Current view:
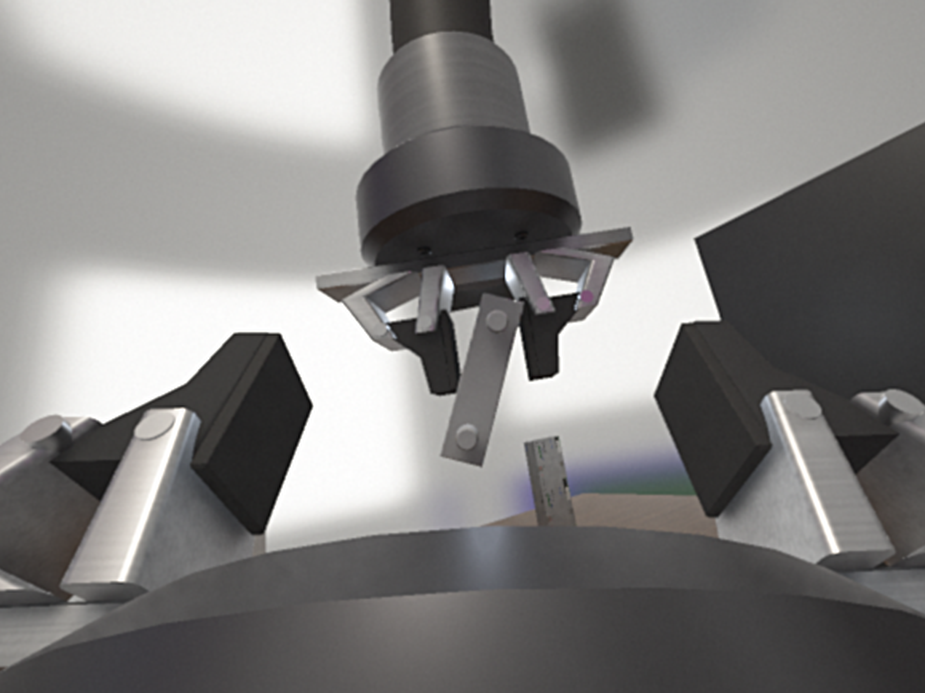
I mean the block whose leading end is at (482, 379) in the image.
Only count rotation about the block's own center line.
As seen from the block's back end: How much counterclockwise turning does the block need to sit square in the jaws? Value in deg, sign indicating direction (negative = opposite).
-24

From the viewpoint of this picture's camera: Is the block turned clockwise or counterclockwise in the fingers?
clockwise

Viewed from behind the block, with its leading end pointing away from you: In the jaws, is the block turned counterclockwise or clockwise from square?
counterclockwise
